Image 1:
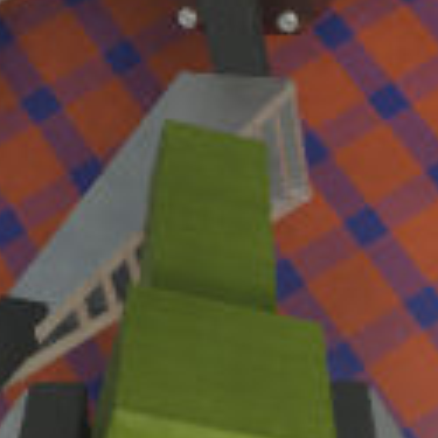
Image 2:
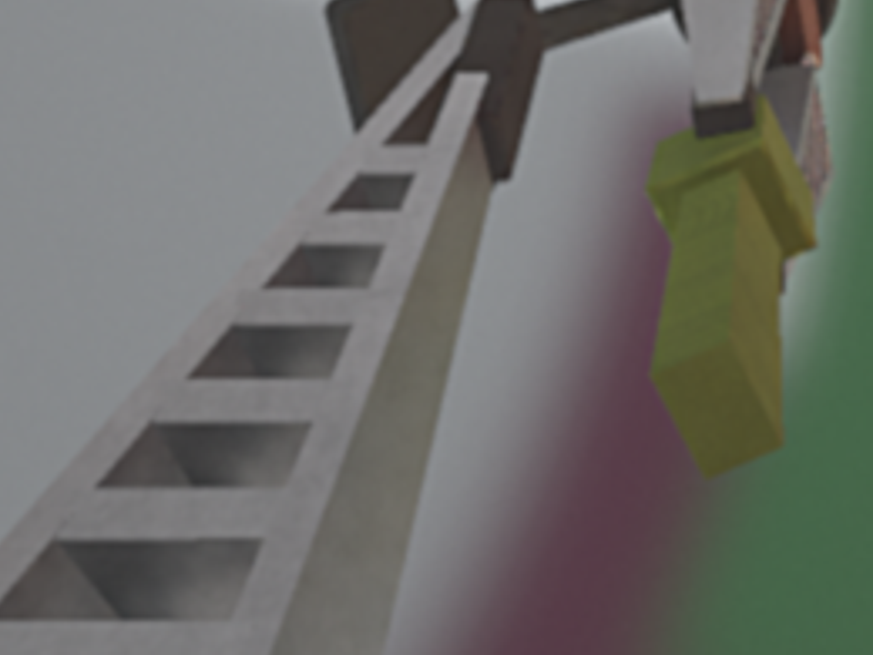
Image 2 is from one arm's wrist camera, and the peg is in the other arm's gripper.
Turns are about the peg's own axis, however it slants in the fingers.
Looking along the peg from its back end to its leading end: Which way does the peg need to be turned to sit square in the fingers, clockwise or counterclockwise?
Counterclockwise

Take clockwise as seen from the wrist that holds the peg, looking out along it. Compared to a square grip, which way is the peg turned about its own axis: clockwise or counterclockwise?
Clockwise

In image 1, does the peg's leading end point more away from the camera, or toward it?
Away

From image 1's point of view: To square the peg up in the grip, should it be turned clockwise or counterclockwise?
Counterclockwise

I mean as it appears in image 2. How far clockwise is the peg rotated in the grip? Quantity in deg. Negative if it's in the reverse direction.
-15.1
